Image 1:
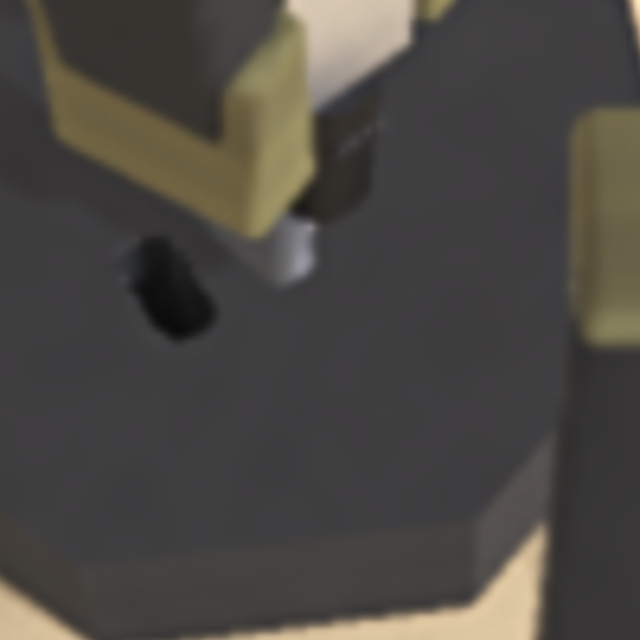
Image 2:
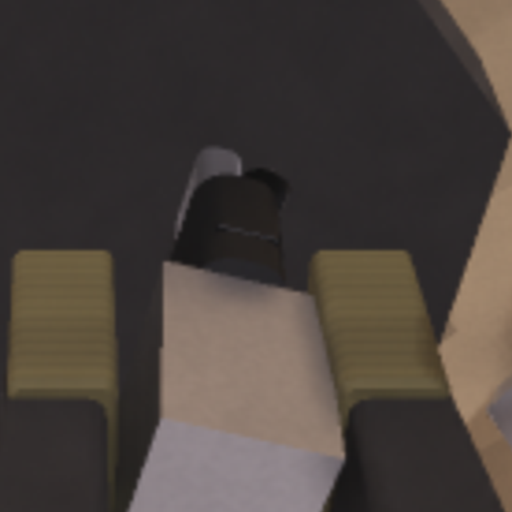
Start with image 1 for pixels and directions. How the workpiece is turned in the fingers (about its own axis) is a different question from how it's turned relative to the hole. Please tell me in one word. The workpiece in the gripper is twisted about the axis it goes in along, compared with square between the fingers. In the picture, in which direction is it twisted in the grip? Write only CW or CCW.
CW

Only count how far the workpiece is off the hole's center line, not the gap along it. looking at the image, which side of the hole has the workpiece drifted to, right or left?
right

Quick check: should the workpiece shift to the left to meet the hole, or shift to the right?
It should shift to the left.

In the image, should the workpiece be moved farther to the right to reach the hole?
No

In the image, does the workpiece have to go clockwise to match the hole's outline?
Yes.

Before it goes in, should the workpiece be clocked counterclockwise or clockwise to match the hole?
clockwise

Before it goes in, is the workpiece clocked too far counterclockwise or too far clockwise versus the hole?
counterclockwise
